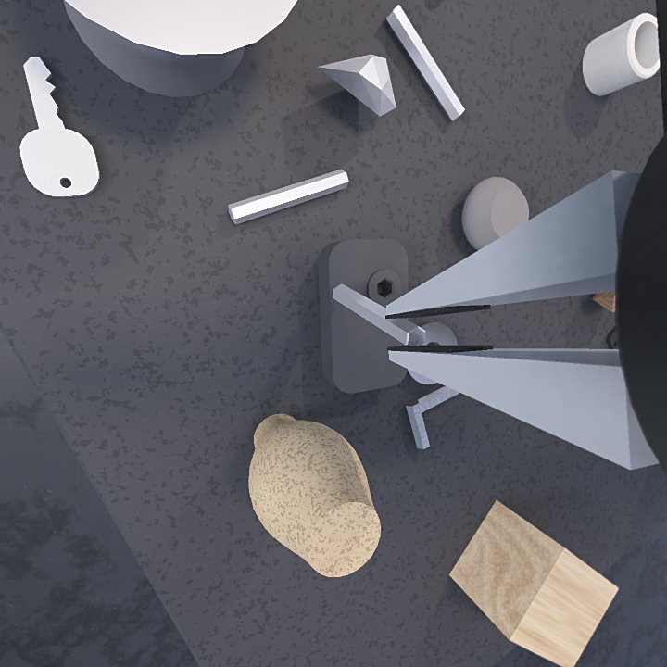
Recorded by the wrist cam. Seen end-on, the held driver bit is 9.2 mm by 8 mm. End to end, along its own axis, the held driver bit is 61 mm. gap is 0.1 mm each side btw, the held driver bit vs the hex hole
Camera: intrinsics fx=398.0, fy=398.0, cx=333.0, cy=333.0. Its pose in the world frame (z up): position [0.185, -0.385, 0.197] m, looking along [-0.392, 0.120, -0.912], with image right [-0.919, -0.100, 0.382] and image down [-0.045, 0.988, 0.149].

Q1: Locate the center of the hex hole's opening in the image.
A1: x=385, y=288
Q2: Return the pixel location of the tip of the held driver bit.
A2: x=340, y=292
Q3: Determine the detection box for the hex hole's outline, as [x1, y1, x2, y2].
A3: [378, 279, 392, 297]
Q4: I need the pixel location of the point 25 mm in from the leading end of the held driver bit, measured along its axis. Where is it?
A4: x=366, y=308
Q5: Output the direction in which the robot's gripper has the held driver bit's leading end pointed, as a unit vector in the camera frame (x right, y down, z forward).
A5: [-0.43, -0.35, 0.83]
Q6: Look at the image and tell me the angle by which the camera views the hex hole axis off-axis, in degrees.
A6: 30
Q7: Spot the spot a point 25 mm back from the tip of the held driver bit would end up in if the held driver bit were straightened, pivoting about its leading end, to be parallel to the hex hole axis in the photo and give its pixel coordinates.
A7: x=363, y=296
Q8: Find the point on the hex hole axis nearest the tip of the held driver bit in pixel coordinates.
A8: x=389, y=289
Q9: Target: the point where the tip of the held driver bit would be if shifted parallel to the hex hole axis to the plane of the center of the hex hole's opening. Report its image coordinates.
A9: x=337, y=292
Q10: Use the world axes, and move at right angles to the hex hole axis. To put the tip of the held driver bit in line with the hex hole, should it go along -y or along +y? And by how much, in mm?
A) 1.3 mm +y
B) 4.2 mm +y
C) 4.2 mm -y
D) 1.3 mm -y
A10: C
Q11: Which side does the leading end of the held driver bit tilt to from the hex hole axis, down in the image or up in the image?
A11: Up
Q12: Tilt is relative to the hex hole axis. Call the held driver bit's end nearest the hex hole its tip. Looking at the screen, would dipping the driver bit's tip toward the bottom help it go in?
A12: Yes
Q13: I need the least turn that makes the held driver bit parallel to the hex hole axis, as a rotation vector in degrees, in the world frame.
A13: [12, 5, 0]
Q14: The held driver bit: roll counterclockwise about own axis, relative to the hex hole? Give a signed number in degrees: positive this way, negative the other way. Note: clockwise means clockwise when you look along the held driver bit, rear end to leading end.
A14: -3
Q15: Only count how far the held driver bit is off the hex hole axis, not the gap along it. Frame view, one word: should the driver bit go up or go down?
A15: up
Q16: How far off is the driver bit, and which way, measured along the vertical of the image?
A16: 4.6 mm toward the bottom
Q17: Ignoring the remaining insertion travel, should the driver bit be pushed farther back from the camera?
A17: Yes.
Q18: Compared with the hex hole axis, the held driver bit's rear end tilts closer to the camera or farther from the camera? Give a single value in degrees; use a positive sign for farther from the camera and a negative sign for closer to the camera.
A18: 5
